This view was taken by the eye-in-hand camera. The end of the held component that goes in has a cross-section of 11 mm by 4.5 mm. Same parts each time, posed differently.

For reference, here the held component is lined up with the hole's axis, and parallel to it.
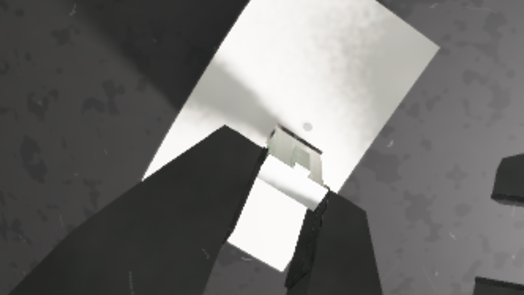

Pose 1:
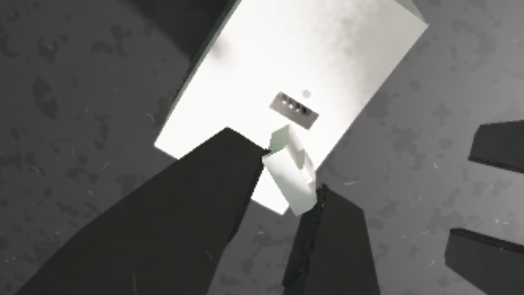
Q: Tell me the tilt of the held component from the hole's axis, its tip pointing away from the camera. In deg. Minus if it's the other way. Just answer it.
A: +12
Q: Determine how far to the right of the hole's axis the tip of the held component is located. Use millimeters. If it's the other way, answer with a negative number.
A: 0.0
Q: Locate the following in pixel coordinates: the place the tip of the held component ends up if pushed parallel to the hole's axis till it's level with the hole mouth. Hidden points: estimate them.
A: [294, 112]

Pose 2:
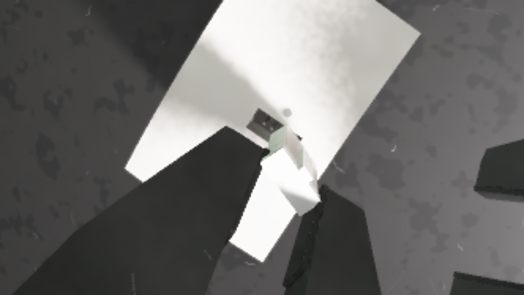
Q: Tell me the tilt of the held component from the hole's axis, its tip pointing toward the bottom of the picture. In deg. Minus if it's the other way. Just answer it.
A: -4
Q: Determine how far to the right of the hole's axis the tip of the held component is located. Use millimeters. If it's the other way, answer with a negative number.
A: +4.4
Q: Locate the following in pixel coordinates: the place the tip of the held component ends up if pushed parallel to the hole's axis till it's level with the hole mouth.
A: [294, 146]

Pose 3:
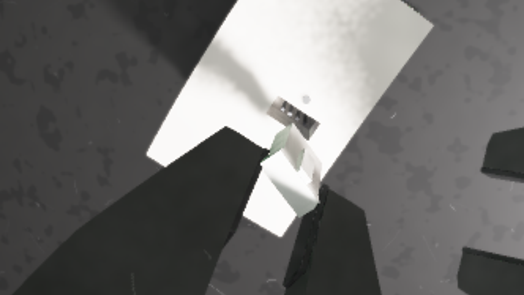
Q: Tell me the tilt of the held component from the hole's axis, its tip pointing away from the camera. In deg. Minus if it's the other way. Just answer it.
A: +1
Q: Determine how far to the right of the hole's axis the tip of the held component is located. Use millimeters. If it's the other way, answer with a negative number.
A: +2.4
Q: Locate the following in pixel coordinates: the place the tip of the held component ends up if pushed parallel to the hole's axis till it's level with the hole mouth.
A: [301, 133]

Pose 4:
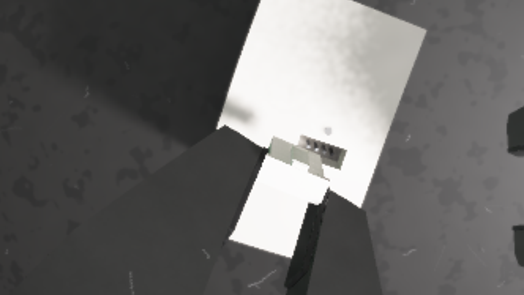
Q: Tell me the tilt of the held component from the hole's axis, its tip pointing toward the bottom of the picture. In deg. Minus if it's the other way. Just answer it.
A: 0
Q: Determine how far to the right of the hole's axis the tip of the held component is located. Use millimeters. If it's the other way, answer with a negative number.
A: -6.5
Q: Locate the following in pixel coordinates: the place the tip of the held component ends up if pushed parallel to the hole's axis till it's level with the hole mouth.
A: [292, 142]

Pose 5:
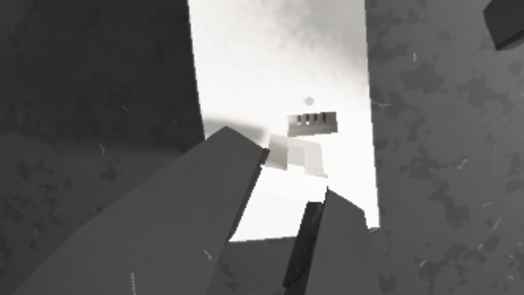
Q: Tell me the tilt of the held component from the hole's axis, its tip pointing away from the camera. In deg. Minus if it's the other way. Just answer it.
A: 0
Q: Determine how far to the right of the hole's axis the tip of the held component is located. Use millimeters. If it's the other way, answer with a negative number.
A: -3.9
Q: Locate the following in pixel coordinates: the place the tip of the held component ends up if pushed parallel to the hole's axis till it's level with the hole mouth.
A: [294, 134]

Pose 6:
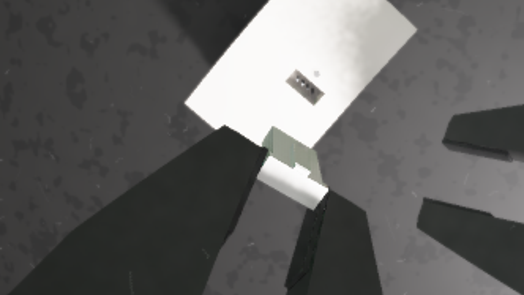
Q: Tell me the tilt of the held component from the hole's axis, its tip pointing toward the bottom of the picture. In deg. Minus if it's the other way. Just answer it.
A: -3
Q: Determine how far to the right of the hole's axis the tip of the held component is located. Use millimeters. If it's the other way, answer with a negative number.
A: -3.3
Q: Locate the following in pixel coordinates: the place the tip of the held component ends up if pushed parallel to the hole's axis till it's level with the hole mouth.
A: [294, 95]

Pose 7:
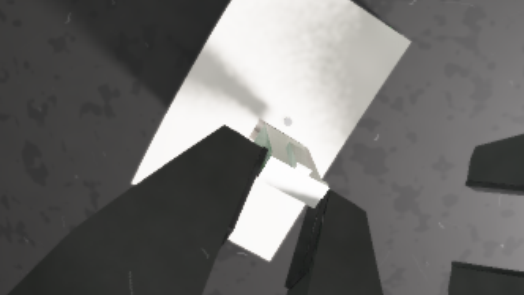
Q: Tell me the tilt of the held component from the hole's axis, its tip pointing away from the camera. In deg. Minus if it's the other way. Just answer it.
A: -2
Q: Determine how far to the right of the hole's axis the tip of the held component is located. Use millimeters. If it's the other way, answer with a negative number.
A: +1.2
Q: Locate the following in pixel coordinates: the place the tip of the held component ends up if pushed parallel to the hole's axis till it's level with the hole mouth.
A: [283, 132]
